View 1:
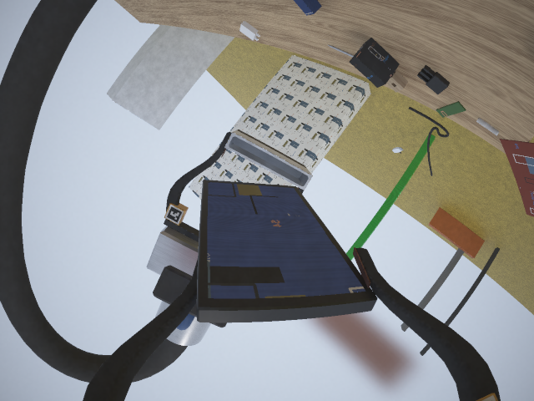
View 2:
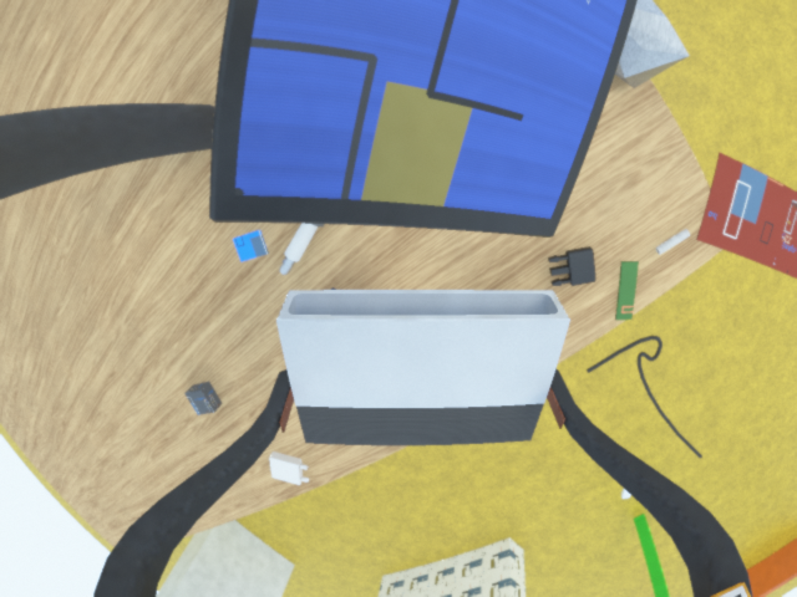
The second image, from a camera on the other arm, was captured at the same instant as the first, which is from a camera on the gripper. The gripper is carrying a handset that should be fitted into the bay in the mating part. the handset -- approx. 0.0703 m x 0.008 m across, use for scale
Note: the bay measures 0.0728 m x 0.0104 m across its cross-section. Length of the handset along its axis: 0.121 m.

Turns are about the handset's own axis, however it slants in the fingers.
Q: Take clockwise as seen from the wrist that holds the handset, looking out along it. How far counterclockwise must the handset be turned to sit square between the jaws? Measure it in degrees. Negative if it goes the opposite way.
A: 10
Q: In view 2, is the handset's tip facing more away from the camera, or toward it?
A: away
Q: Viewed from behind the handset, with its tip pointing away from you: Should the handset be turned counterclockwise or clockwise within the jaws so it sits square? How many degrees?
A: 10 deg counterclockwise
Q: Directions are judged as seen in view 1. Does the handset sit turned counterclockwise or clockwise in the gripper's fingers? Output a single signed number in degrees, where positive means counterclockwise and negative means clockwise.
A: -10
